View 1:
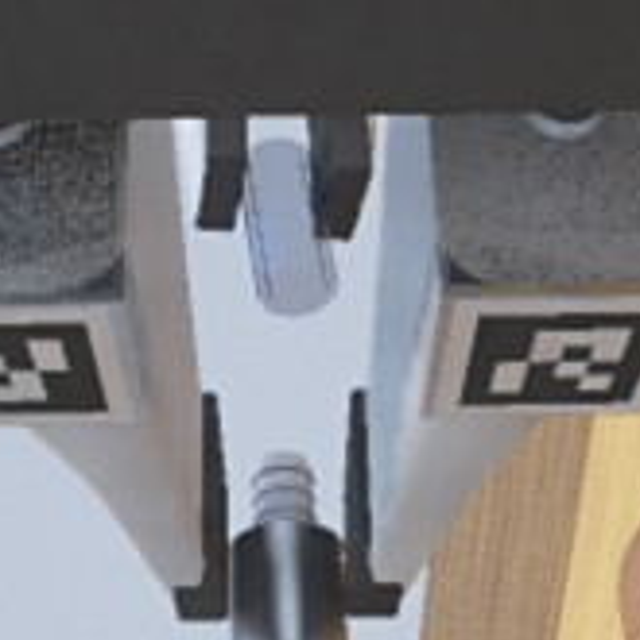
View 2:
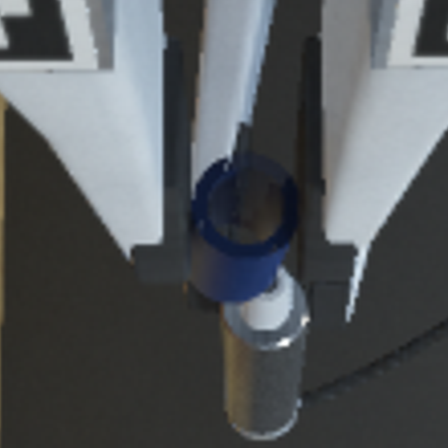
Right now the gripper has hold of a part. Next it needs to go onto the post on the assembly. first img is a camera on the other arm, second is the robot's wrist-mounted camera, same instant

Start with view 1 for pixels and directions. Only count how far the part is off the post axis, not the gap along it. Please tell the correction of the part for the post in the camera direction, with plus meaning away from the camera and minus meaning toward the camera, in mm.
-11 mm
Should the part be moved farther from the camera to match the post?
No
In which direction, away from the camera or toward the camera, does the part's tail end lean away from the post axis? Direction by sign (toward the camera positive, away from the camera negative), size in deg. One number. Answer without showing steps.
-7
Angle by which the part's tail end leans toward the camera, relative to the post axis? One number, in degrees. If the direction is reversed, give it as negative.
-7
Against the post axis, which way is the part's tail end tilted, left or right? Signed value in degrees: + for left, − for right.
6
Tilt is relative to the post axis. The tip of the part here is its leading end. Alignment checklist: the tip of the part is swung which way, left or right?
right
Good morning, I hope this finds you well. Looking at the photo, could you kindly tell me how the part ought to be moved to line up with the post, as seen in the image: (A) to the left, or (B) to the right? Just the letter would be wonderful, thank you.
A
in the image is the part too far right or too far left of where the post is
too far right
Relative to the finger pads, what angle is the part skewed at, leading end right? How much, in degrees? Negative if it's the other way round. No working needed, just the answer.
4
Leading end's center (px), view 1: (297, 289)
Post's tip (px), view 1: (282, 463)
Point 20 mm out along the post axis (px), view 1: (278, 346)
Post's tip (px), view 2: (265, 281)
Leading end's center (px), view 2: (231, 257)
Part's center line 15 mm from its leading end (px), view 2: (238, 232)
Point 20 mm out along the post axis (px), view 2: (266, 238)
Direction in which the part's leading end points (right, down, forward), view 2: [-0.05, 0.23, 0.97]
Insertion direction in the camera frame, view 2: [0.03, 0.35, 0.94]
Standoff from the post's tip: 39 mm
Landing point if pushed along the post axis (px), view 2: (234, 338)
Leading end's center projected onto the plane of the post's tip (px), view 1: (307, 500)
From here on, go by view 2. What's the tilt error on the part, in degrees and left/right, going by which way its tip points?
4° left
